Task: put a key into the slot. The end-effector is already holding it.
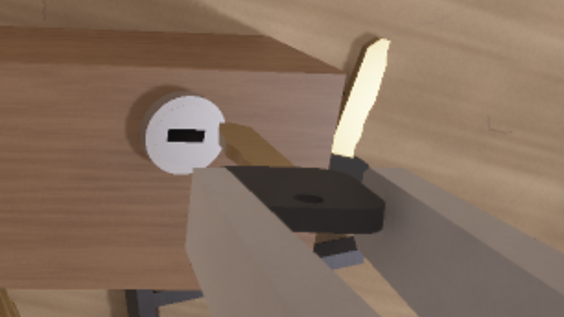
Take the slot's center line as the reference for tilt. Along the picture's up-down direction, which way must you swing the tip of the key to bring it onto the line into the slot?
Upward
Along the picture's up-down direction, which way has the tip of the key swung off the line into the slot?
Downward
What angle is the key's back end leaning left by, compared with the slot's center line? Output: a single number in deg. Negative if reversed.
11
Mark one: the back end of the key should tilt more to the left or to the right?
right
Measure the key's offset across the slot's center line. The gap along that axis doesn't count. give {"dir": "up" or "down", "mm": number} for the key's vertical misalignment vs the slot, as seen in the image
{"dir": "up", "mm": 7.5}
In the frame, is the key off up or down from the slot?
up
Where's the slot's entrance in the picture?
[185, 135]
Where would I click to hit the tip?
[224, 129]
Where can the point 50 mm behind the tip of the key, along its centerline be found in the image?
[311, 214]
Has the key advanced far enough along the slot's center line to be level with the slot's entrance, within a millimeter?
No
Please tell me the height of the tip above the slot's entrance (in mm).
17.5 mm
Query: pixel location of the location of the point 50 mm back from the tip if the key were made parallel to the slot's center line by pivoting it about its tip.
[379, 245]
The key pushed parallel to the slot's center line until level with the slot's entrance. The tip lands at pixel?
[189, 102]
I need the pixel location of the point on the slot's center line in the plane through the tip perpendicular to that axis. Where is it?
[221, 165]
